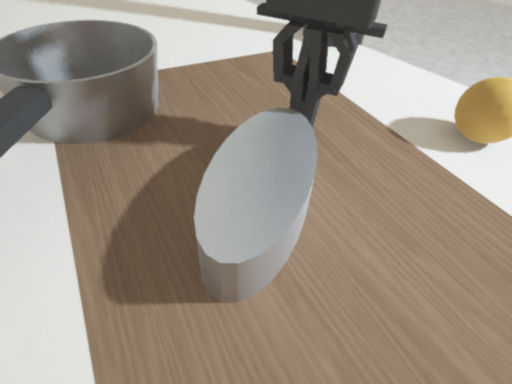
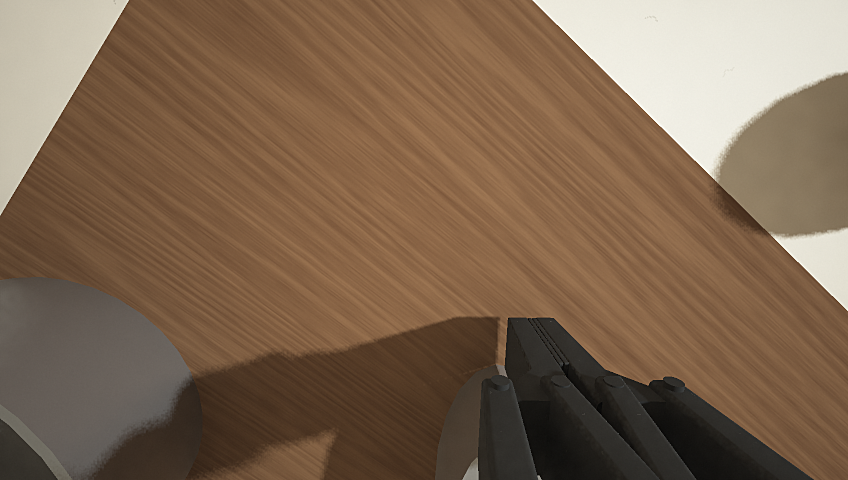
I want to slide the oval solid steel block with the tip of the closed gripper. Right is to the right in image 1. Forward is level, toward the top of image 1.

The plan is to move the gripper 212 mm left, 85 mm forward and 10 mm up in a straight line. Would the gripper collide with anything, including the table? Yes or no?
Yes
